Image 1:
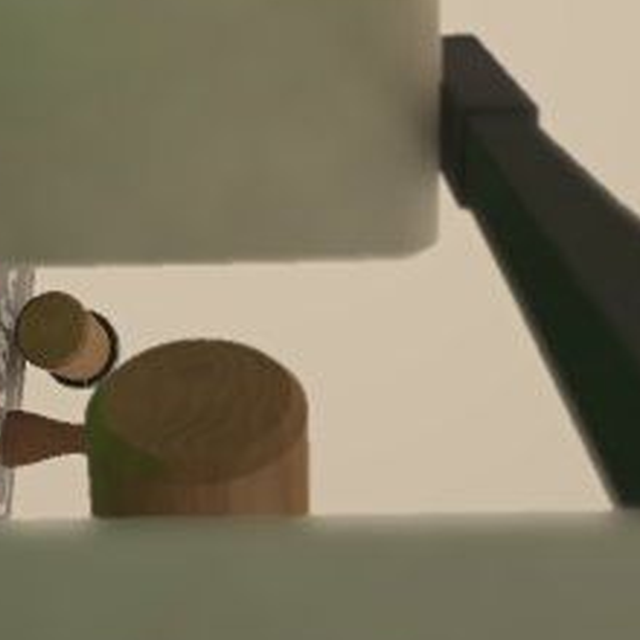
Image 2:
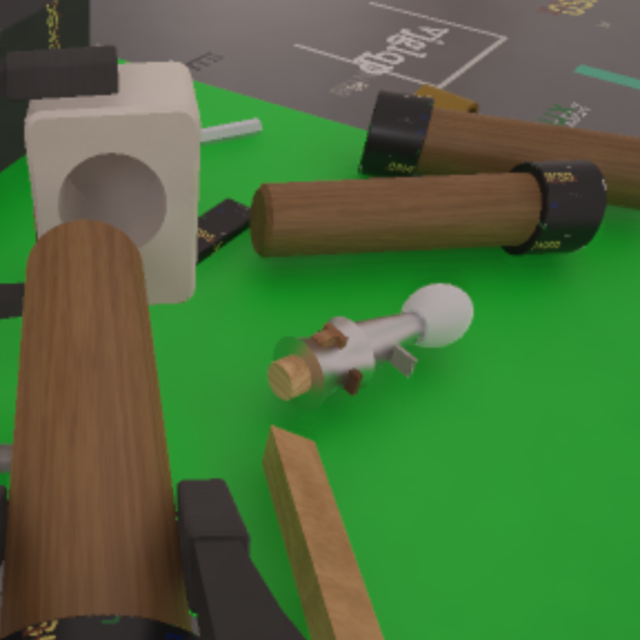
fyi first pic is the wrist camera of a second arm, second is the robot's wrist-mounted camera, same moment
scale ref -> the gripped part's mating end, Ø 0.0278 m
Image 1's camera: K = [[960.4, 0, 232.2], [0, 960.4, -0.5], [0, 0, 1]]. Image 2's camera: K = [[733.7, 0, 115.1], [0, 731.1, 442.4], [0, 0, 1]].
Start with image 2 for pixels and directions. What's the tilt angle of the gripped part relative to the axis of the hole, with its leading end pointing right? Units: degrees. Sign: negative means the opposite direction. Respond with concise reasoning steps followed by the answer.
Leading end at (84, 268)
50 mm back along its center line: (89, 410)
If it were straight, that would be at (77, 410)
The difference has a component of 11.5 px right
At about 5.25 px/mm, that's 11.5 / 5.25 = 2.2 mm
Its back end leans asin(2.2 / 50) = 3° that way, so its leading end points left
Answer: -3

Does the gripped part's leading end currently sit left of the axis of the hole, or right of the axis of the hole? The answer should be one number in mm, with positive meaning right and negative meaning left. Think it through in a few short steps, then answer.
Leading end at (84, 268), hole at (112, 206)
Gap along the axis ≈ 22.8 mm
Pushed straight in, it lands at (87, 221)
Its miss has a component of 24.5 px left
Scale that way ≈ 3.87 px/mm
Offset = 24.5 / 3.87 = 6.3 mm
Answer: -6.3

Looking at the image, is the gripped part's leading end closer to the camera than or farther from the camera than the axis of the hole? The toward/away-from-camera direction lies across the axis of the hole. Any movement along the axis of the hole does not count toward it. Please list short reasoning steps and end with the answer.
Image 2: leading end at (84, 268), hole at (112, 206)
Image 1: leading end at (196, 392), hole at (222, 196)
Let g be the gap along the axis, d the offset away from image 2's camera, and s the offset to the right in image 2
s ≈ -6.3 mm
In image 2 it looks 14.2 mm out along the axis: 0.46 g + 0.89 d + 0.03 s = 14.2
In image 1 it looks 23.6 mm out along the axis: 0.93 g + 0.02 d - 0.37 s = 23.6
Solving: g = 22.8 mm, d = 4.4 mm
Answer: Farther
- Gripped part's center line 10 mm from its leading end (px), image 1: (199, 462)
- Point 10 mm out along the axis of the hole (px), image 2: (112, 226)
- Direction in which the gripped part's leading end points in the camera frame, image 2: [-0.05, -0.71, 0.70]
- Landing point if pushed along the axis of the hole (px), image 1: (188, 218)
